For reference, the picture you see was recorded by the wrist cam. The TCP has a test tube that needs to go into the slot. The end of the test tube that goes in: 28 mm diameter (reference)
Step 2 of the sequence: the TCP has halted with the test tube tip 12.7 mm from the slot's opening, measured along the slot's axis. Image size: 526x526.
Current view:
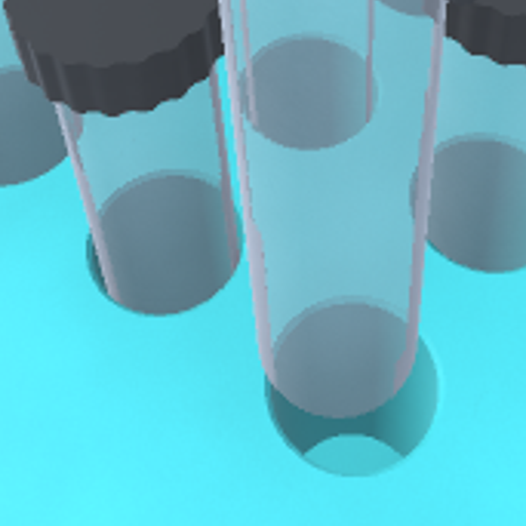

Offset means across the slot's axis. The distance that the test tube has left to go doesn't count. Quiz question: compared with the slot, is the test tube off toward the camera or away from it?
Away from it
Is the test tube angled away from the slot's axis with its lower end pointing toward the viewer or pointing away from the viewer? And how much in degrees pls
0 deg
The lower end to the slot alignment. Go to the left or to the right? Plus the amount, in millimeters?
Right, 3 mm
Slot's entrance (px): x=354, y=380
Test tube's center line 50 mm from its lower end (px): x=335, y=178
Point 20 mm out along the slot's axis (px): x=354, y=328
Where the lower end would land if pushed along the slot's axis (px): x=337, y=370
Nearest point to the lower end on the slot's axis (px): x=354, y=348
